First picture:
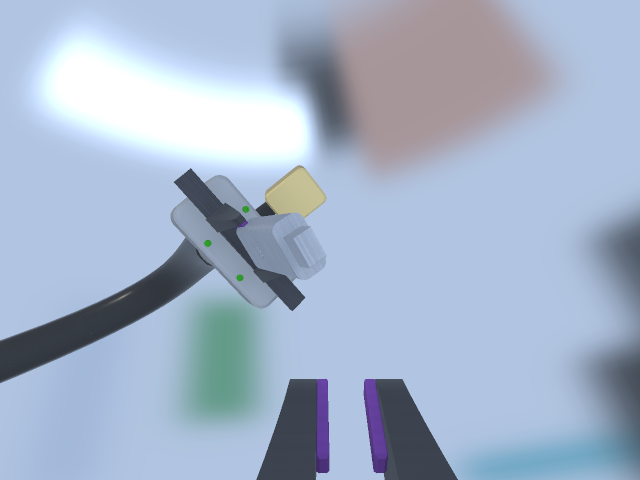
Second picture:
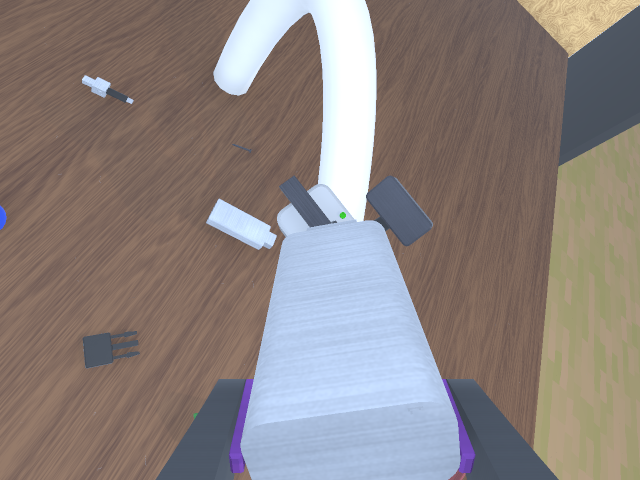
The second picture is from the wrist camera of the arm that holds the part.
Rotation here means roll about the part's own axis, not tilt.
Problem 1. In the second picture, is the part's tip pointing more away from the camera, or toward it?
Away
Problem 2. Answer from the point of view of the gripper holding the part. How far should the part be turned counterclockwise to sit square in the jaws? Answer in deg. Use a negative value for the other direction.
-11
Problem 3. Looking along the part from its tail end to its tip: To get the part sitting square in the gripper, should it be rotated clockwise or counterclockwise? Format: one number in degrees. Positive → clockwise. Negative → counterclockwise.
11
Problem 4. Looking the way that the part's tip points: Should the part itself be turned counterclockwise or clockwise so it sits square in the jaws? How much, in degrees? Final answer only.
11° clockwise
